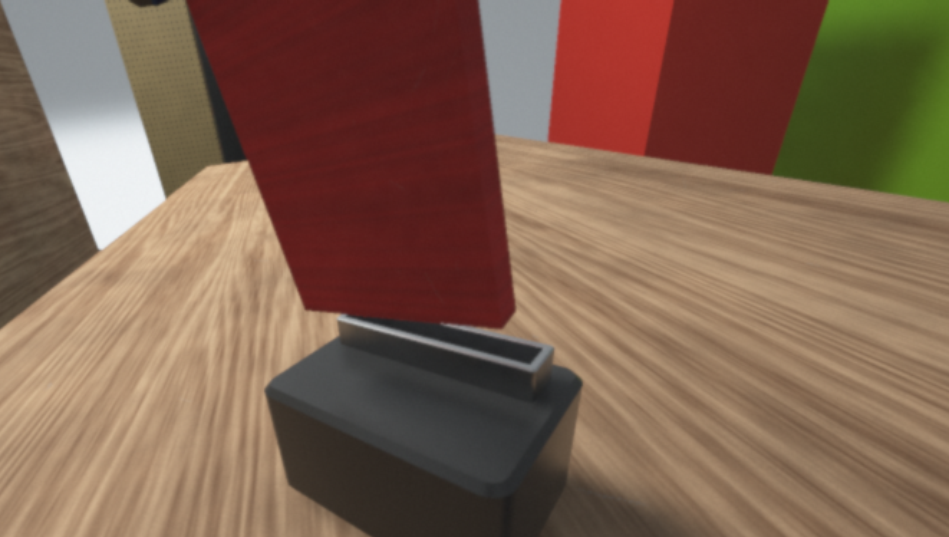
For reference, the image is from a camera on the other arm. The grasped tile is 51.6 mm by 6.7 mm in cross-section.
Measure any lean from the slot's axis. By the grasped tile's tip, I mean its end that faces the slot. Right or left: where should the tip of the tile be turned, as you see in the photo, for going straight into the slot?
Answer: left
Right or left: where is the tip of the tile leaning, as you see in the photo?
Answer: right
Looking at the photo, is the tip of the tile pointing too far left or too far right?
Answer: It's pointing too far right.
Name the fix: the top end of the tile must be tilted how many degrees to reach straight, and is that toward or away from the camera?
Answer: 2 degrees away from the camera
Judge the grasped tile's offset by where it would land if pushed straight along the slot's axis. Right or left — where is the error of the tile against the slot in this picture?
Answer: Left
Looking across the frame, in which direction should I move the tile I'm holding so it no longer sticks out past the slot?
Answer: To the right.
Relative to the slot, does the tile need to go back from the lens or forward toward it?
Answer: Back from the lens, 14.3 mm.
